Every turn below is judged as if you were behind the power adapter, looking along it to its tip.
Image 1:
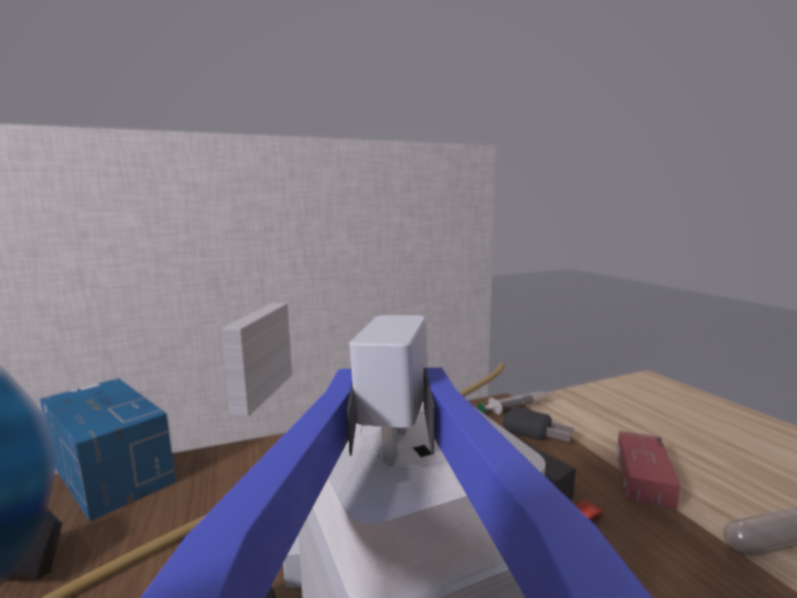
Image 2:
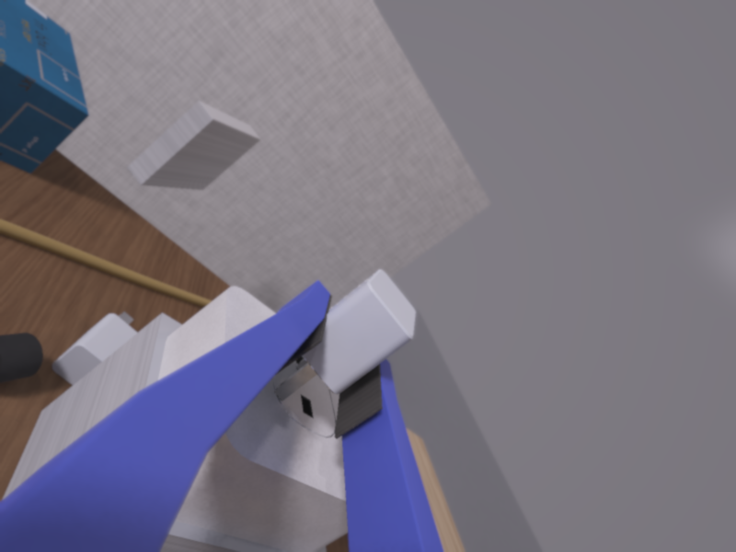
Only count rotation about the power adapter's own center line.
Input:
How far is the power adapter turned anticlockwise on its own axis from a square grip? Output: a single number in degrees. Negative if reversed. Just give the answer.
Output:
-13
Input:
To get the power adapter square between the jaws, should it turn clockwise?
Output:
no
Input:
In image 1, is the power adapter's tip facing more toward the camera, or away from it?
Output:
away
